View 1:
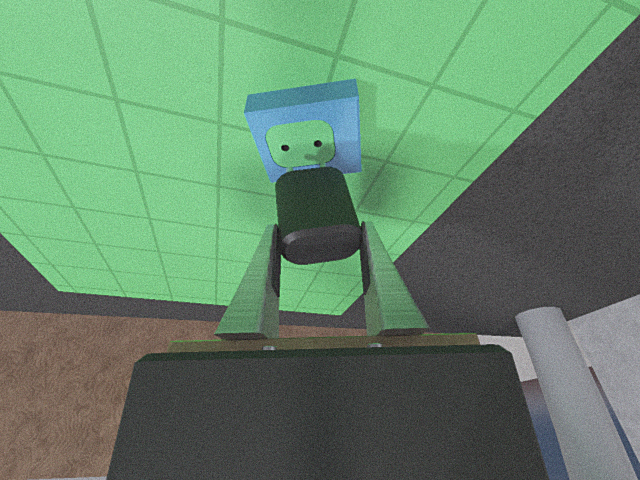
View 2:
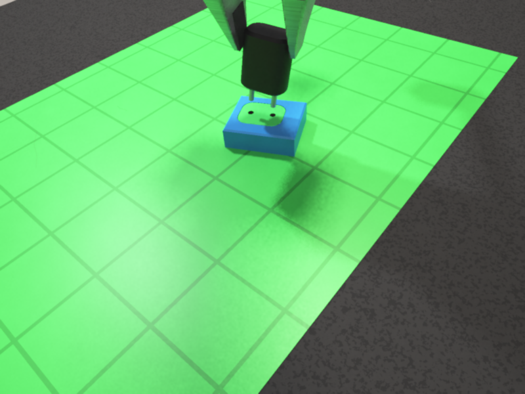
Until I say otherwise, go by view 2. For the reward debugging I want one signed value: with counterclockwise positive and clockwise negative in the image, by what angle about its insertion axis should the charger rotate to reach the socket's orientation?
7°
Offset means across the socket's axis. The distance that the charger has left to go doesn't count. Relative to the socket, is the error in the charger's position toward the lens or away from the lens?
Toward the lens
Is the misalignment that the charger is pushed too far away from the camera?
No
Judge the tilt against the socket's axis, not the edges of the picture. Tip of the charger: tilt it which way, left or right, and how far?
9° to the right
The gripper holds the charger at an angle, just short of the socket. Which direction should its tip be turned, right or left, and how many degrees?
Right, 9 degrees
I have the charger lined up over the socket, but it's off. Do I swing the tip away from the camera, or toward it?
Away from the camera.
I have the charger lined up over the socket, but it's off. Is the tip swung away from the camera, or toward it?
Toward the camera.
